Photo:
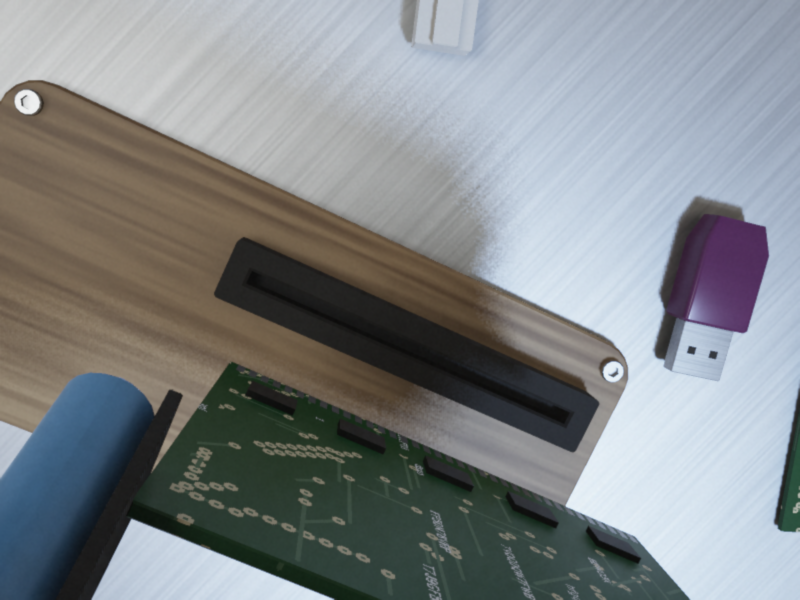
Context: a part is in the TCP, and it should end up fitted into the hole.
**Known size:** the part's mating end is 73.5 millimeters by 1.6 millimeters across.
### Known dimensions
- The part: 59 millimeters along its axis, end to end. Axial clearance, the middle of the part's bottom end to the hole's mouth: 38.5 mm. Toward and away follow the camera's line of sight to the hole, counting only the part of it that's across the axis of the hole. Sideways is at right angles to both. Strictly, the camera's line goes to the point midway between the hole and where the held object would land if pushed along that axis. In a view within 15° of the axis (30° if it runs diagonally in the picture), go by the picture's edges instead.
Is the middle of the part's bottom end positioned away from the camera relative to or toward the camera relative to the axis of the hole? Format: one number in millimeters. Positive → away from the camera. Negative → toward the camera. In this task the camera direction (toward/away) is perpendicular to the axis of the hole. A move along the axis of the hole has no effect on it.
+8
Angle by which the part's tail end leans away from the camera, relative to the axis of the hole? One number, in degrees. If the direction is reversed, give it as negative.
-2
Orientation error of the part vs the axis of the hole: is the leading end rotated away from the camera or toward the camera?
away
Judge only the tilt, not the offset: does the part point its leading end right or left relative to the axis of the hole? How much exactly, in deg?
1° right
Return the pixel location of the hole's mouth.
(414, 351)
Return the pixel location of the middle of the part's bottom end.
(438, 455)
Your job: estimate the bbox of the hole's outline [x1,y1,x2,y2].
[247, 271, 569, 424]
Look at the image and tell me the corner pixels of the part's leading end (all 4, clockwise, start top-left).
(239, 364), (626, 532), (622, 540), (235, 373)
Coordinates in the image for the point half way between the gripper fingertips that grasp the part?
(494, 590)
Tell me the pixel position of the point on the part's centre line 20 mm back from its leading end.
(455, 502)
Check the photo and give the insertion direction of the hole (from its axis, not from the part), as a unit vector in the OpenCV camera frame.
[-0.11, -0.16, 0.98]
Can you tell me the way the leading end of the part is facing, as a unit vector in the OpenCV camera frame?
[-0.09, -0.12, 0.99]
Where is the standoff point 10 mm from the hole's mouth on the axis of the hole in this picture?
(420, 362)
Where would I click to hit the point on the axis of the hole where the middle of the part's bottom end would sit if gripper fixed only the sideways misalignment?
(442, 403)
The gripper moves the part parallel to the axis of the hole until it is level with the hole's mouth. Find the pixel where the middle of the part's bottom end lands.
(411, 391)
